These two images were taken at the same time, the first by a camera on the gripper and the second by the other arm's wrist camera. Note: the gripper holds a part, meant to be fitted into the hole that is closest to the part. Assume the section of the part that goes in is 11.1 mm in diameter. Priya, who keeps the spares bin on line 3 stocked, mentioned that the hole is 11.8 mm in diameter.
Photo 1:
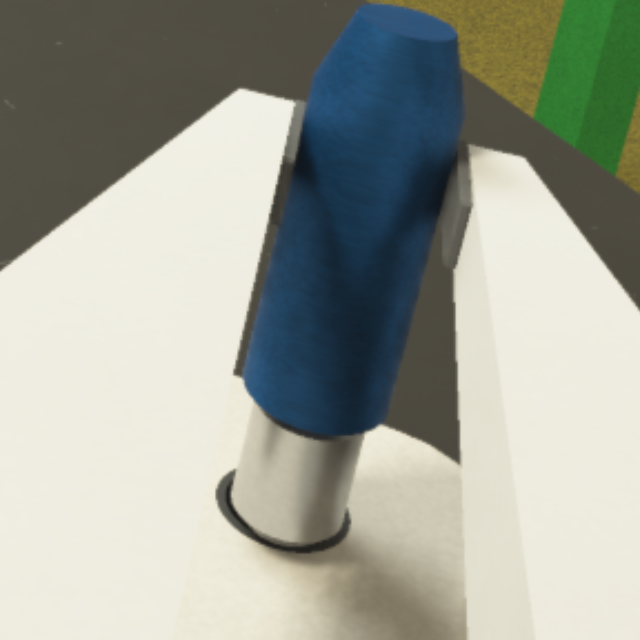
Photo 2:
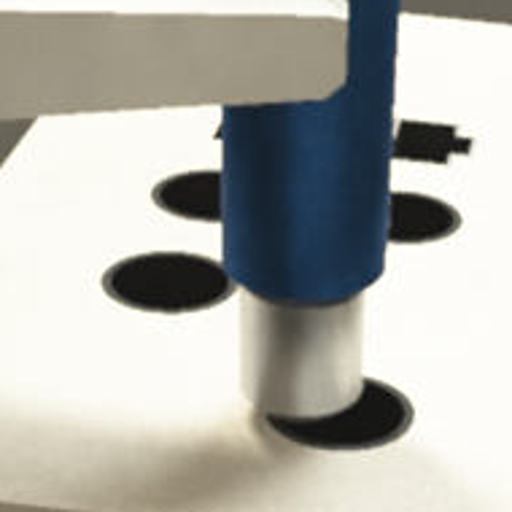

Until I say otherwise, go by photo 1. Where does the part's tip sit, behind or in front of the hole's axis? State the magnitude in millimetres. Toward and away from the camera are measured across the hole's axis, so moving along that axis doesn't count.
4 mm in front
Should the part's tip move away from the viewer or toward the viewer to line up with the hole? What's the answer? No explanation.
away
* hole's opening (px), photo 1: [283, 506]
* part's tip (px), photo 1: [283, 520]
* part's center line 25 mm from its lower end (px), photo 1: [341, 285]
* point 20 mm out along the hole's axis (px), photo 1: [328, 324]
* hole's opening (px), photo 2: [340, 410]
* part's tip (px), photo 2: [300, 400]
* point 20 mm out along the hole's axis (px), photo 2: [348, 210]
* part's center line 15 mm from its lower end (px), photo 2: [304, 251]
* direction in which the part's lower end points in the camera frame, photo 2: [-0.08, 0.83, 0.56]
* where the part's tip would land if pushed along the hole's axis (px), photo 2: [299, 410]
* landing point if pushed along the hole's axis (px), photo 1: [281, 529]
